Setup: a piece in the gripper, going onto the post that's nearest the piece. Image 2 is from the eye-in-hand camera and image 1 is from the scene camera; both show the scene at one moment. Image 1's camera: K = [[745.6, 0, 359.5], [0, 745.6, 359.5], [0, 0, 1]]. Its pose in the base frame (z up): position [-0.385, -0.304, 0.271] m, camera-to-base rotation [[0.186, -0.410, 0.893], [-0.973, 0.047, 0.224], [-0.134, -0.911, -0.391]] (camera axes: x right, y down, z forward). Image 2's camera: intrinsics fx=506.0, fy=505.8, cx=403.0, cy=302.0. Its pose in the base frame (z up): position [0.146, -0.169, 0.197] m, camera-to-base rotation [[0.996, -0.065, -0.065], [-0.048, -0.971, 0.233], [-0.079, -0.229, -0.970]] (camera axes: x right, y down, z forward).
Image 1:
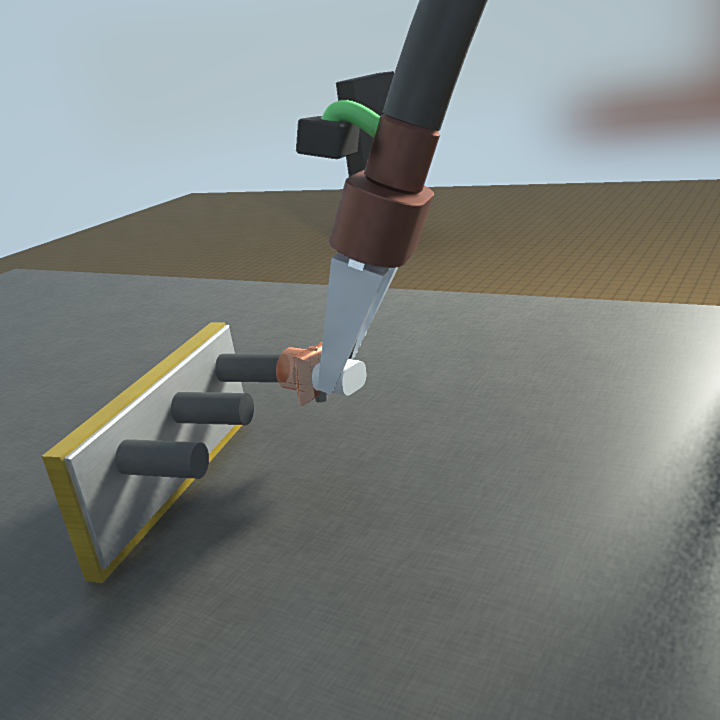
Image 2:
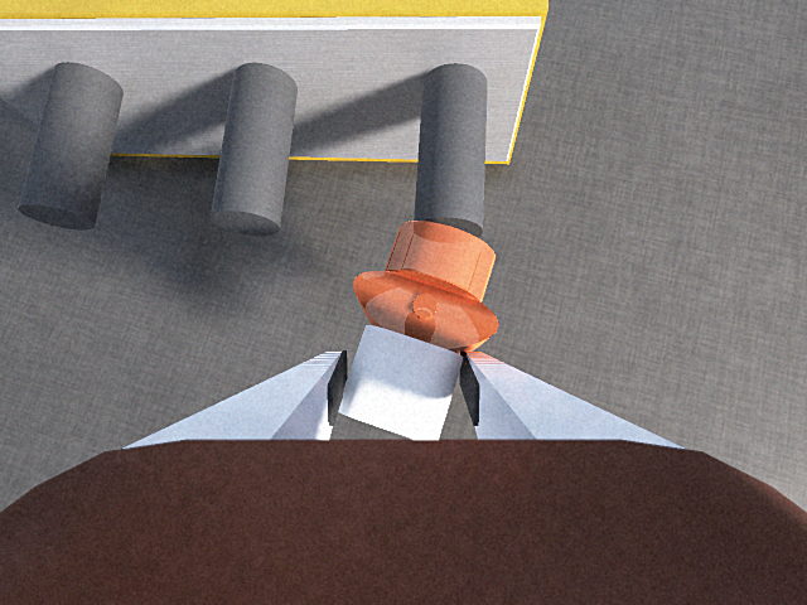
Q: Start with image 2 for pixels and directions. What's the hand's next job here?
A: Tilt the piece's back end 15° to the right, pivoting on its leading end. Then guide it straight on.
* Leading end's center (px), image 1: (288, 368)
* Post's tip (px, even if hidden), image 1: (283, 368)
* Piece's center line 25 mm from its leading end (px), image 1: (313, 371)
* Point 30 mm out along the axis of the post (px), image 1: (317, 368)
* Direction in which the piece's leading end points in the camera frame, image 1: [-0.84, -0.12, 0.53]
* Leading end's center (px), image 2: (447, 243)
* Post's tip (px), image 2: (447, 231)
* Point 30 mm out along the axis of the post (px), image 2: (443, 315)
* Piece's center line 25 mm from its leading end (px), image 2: (424, 311)
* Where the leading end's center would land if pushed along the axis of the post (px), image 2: (447, 231)
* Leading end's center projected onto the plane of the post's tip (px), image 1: (283, 368)
